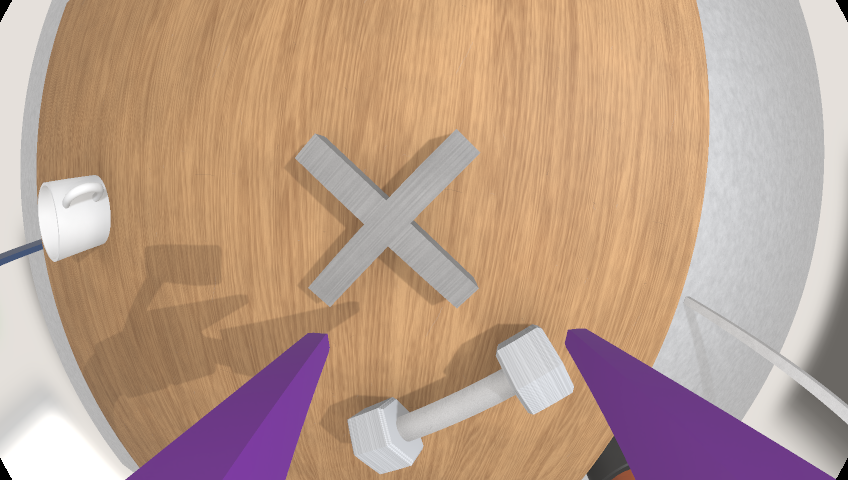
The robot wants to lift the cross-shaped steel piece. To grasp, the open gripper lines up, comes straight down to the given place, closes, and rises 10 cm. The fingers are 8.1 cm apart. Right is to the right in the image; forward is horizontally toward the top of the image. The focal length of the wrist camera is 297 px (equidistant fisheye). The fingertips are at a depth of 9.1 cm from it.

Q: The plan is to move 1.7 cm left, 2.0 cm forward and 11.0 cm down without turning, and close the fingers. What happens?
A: It's held firmly, and lifts cleanly.

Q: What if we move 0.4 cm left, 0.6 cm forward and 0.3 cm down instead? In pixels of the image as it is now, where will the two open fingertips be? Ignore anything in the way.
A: [317, 320] and [556, 318]

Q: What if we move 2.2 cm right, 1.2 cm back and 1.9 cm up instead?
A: [390, 411] and [631, 384]

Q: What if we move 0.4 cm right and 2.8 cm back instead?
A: [351, 402] and [560, 393]

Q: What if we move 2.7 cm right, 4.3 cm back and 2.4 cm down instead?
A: [412, 390] and [574, 378]
